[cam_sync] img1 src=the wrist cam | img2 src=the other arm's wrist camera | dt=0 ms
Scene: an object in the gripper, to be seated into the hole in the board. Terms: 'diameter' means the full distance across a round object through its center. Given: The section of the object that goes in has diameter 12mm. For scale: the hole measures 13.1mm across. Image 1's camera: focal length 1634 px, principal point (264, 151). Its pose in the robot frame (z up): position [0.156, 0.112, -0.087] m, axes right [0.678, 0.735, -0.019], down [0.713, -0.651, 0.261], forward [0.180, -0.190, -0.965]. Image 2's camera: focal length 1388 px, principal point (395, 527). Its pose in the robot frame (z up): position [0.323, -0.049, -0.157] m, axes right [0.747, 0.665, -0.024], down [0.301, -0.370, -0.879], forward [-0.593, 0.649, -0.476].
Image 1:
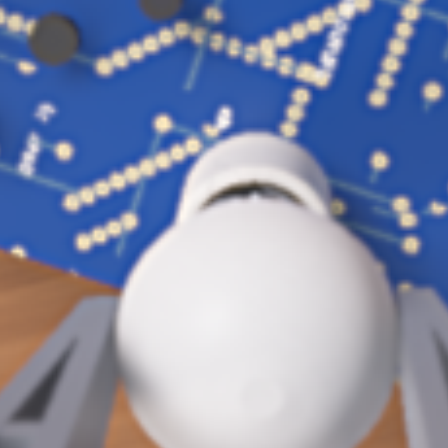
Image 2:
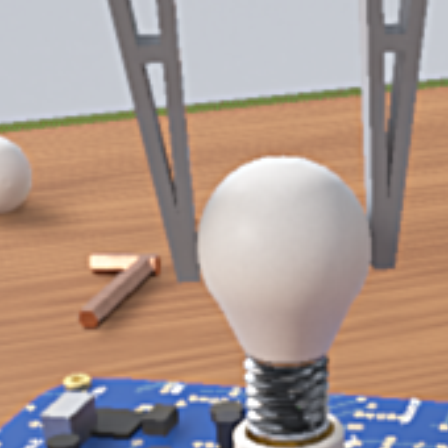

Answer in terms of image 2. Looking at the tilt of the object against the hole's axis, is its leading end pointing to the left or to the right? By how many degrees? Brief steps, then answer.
Leading end at (288, 425)
30 mm back along its center line: (284, 218)
If it were straight, that would be at (274, 219)
The difference has a component of 9.3 px to the right
At about 7.56 px/mm, that's 9.3 / 7.56 = 1.2 mm
Its back end leans asin(1.2 / 30) = 2° that way, so its leading end points to the left
So: left, 2°
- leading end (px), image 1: (253, 241)
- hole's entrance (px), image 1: (254, 244)
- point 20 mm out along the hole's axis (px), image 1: (248, 317)
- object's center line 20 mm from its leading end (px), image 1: (256, 314)
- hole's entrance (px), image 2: (289, 429)
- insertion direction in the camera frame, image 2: [0.02, 0.88, 0.48]
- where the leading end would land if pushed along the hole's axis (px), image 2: (288, 428)
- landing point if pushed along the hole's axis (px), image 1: (253, 240)
